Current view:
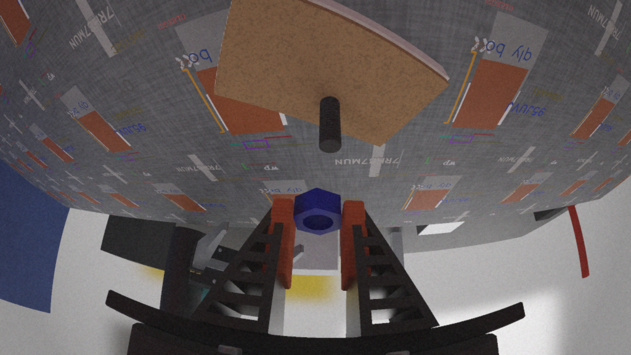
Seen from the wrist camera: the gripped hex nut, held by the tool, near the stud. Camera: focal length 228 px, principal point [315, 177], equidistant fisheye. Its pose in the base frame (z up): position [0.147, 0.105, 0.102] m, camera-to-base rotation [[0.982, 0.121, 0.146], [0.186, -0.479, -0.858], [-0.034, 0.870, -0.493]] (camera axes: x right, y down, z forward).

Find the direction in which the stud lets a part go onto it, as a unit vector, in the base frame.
[0.00, 0.00, -1.00]

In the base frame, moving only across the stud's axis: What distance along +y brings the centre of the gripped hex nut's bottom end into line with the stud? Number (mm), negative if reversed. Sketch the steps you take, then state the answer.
Move right ≈ 4.2 mm, along [0.98, 0.21, 0.00]
Move to the far side ≈ 0.1 mm, along [0.21, -0.98, 0.00]
y: 4.2 × 0.21 + 0.1 × -0.98 = 0.8 mm
Answer: +0.8

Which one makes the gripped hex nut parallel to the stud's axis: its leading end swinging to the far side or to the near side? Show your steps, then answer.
If it were straight, the gripped hex nut would be seen about 67° from end-on
It's seen about 54° from end-on
Its rear end leans 67 - 54 = 13° to the near side, so its leading end points to the far side
Answer: near side

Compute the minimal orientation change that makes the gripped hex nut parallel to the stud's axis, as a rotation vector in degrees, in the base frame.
[12, 2, 0]
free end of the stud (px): [330, 146]
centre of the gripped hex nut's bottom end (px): [318, 202]
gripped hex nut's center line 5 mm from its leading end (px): [318, 214]
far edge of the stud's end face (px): [329, 153]
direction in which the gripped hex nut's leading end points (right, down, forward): [0.03, -0.74, 0.67]
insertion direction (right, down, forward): [0.03, -0.87, 0.49]
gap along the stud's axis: 25.7 mm
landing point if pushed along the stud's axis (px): [320, 146]
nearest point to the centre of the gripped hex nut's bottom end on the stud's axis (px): [330, 203]
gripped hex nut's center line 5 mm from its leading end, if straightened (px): [318, 215]
